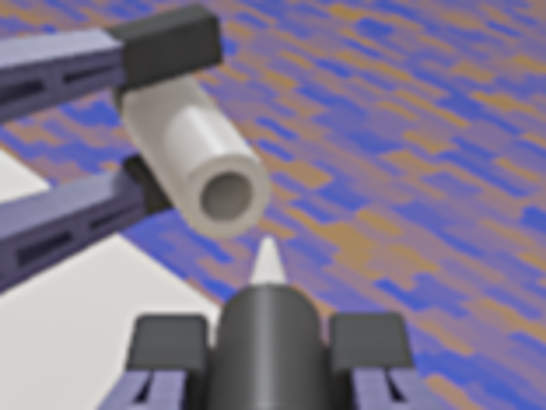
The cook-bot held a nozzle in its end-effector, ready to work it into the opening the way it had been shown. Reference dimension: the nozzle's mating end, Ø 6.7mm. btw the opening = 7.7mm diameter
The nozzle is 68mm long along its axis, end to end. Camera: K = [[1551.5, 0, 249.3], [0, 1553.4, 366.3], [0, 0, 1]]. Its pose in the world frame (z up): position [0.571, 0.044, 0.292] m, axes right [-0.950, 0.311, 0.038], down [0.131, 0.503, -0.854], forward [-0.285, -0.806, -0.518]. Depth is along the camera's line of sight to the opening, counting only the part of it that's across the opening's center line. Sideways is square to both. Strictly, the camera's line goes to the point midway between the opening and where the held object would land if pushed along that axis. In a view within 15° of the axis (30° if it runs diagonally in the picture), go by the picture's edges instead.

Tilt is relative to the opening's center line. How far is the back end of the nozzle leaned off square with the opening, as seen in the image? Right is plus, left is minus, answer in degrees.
-10.3°
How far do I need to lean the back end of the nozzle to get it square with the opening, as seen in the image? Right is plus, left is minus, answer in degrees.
10.3°
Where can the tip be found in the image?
(268, 243)
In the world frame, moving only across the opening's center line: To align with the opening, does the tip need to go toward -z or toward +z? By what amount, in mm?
+z, 1.5 mm
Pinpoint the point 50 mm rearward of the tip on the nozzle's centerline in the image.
(269, 396)
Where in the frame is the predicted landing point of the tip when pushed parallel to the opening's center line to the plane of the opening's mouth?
(240, 205)
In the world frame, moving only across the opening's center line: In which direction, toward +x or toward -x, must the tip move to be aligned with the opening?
+x
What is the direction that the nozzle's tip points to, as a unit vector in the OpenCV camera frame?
[0.01, -0.38, 0.93]
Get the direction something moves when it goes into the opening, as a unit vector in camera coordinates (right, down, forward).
[-0.31, -0.51, 0.80]
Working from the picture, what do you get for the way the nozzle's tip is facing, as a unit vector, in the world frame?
[-0.32, -0.93, -0.16]
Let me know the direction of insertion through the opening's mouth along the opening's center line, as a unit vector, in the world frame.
[0.00, -1.00, 0.00]
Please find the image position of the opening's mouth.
(226, 197)
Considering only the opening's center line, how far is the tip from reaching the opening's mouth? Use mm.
11.5 mm
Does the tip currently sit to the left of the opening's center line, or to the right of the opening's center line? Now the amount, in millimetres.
Right, 0.9 mm
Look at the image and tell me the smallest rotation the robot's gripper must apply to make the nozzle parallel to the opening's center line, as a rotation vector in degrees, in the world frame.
[-9, 0, 19]
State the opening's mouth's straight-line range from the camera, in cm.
20.9 cm
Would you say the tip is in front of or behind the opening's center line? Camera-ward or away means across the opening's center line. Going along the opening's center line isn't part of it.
Behind
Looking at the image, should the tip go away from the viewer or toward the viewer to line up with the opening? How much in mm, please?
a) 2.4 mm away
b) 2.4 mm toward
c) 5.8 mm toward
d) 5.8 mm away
b
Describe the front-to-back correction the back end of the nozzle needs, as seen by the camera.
Leaning away from the camera
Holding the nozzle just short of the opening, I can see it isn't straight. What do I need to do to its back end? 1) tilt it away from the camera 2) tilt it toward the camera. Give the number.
1
